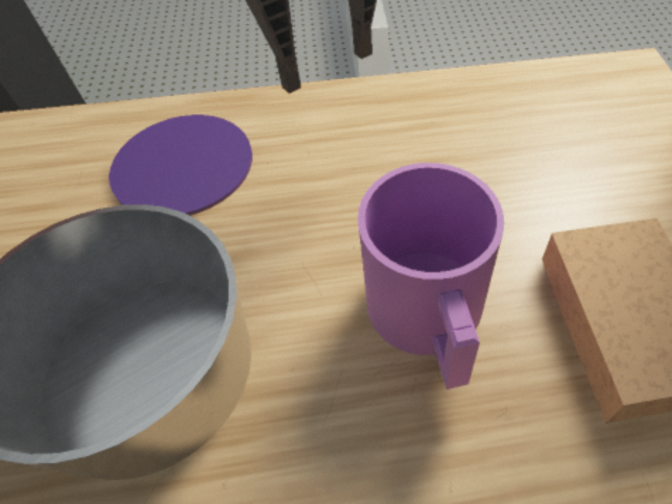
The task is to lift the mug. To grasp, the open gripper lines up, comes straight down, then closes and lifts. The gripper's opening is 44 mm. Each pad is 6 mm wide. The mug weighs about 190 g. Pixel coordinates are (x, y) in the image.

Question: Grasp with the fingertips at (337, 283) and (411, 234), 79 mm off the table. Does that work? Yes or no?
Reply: Yes
